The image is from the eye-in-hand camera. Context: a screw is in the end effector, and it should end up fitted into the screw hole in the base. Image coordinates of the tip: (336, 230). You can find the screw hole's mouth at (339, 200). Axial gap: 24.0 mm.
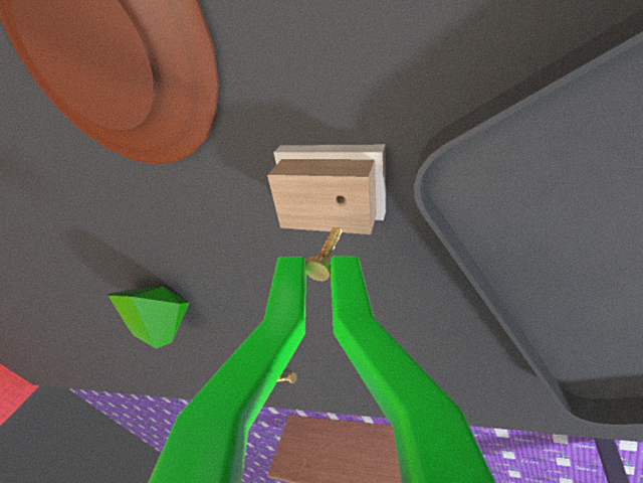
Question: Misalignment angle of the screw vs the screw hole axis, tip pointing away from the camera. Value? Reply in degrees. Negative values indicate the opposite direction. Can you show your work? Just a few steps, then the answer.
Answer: Tip at (336, 230)
20 mm back along its center line: (319, 265)
If it were straight, that would be at (322, 264)
The difference has a component of 2.9 px farther from the camera
At about 1.97 px/mm, that's 2.9 / 1.97 = 1.5 mm
Its rear end leans asin(1.5 / 20) = 4° that way, so its tip points closer to the camera
So: -4
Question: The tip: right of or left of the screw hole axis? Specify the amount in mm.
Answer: 3.9 mm right
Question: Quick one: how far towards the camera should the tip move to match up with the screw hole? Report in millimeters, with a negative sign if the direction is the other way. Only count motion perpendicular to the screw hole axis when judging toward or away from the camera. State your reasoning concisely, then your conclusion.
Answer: Tip at (336, 230), screw hole at (339, 200)
Gap along the axis ≈ 24.0 mm
Pushed straight in, it lands at (350, 198)
Its miss has a component of 6.1 px closer to the camera
Scale that way ≈ 1.85 px/mm
Offset = 6.1 / 1.85 = 3.3 mm
So: -3.3
